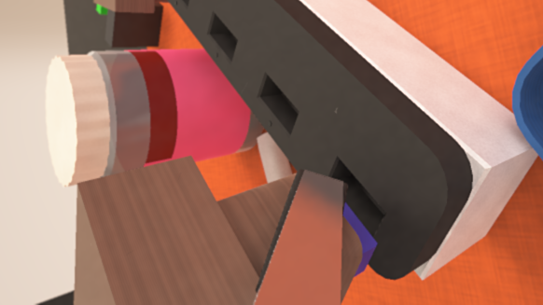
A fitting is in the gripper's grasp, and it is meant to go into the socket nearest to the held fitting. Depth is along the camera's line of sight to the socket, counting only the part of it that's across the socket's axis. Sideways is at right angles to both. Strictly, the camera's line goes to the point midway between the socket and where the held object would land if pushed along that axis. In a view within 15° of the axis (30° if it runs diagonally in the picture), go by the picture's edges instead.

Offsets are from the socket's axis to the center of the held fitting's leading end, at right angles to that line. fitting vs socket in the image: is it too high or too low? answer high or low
low

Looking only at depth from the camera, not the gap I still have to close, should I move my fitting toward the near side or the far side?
Toward the far side.

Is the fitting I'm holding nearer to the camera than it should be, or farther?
It's nearer than it should be.

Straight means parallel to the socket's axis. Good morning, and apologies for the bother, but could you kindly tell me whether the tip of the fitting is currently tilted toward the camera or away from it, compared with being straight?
Toward

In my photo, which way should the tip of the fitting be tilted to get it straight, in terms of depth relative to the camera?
Away from the camera
